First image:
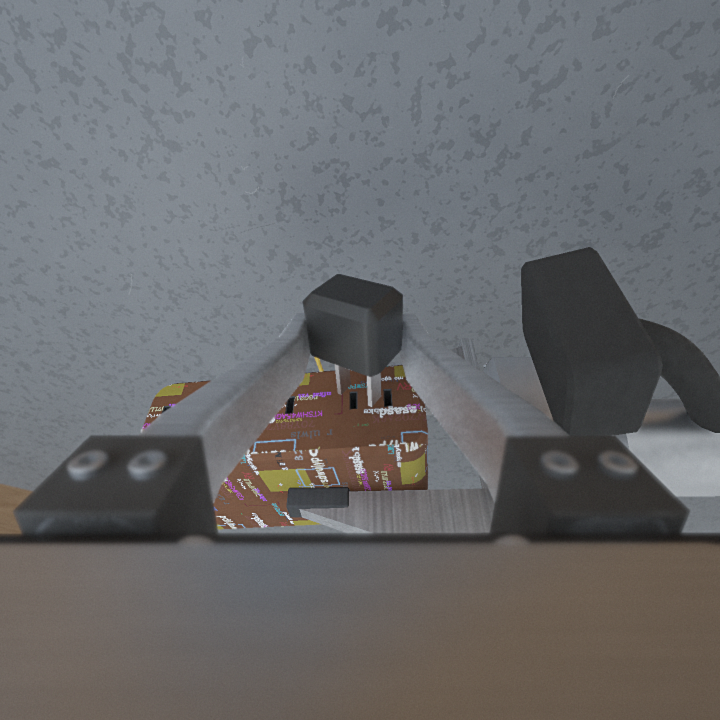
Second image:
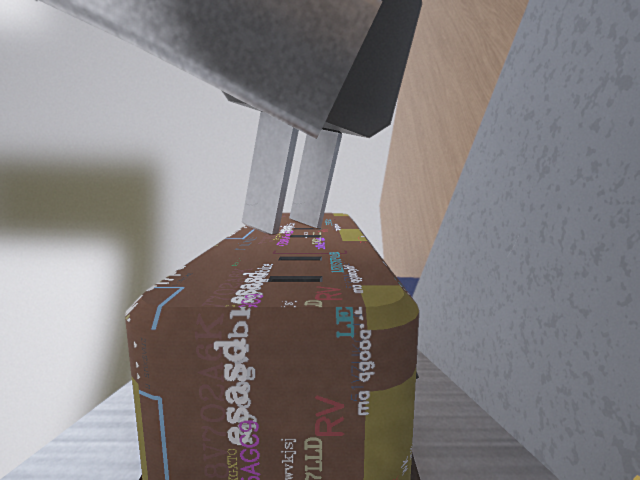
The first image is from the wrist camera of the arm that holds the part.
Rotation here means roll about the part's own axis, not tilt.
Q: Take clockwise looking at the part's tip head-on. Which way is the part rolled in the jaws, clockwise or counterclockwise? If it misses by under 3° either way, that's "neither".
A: counterclockwise

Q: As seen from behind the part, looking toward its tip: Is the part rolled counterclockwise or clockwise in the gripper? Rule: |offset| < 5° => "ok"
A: clockwise

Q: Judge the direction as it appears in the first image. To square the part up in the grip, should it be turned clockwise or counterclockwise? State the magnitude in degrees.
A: counterclockwise, 32.7°

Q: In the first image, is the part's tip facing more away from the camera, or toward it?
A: away
